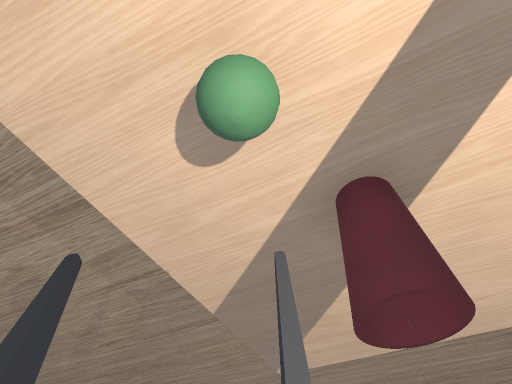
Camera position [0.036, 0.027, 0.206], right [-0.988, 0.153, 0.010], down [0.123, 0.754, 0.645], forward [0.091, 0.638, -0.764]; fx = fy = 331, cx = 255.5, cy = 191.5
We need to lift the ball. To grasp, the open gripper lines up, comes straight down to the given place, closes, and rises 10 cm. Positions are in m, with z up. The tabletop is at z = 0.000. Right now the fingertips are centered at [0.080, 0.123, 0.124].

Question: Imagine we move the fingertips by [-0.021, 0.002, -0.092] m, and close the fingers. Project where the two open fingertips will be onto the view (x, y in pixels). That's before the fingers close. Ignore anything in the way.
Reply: [177, 133] and [302, 132]

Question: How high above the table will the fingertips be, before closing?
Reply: 0.032 m

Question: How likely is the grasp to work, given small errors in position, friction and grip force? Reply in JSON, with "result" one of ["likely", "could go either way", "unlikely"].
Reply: {"result": "unlikely"}

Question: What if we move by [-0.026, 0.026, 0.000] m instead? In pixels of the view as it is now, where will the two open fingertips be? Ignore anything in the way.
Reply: [167, 289] and [341, 287]

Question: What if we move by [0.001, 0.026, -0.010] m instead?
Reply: [115, 276] and [278, 274]
